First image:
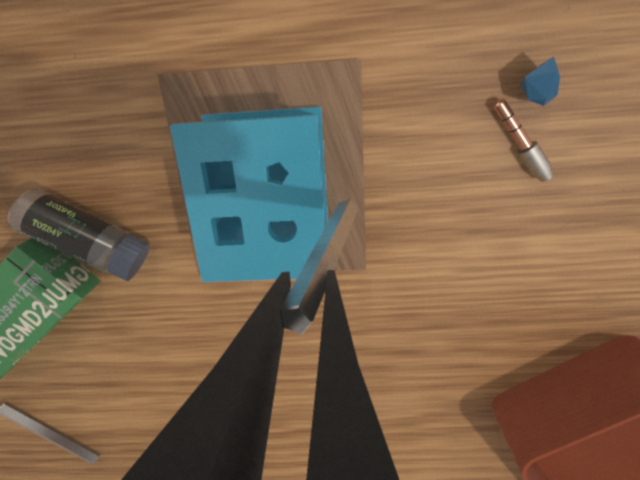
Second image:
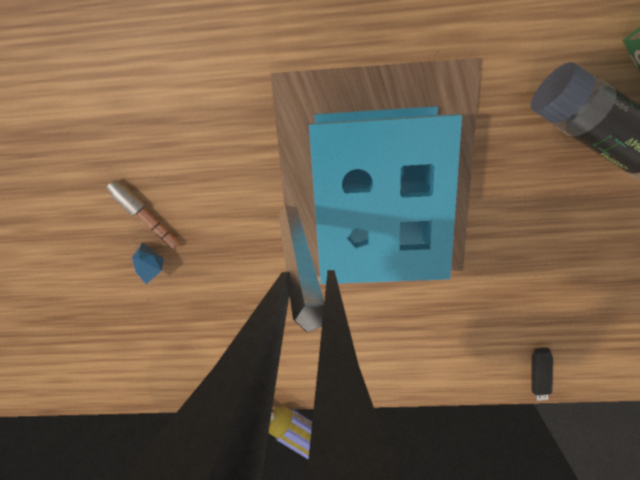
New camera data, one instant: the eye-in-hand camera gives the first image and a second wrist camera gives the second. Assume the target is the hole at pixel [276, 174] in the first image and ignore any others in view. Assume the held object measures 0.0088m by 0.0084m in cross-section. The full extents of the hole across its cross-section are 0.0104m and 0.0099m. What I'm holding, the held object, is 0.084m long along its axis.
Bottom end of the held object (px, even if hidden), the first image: (348, 207)
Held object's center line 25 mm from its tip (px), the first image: (337, 229)
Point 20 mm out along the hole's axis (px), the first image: (268, 186)
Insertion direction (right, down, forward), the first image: [0.05, -0.39, 0.92]
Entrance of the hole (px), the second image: (359, 238)
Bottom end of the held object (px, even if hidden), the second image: (288, 213)
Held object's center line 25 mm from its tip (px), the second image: (293, 233)
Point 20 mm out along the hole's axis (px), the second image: (361, 257)
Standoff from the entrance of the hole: 5 mm
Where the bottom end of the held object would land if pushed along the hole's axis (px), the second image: (290, 210)
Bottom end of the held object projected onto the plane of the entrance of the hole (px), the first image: (347, 204)

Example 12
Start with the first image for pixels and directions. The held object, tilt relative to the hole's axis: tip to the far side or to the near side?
Near side

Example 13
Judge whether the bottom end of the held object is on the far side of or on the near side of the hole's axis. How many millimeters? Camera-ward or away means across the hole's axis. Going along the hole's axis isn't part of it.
Far side, 6 mm

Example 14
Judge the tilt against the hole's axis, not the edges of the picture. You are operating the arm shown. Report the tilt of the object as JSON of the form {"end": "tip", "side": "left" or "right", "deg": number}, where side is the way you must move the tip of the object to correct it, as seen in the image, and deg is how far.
{"end": "tip", "side": "left", "deg": 9.9}

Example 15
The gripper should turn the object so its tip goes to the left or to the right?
So the tip goes to the left.
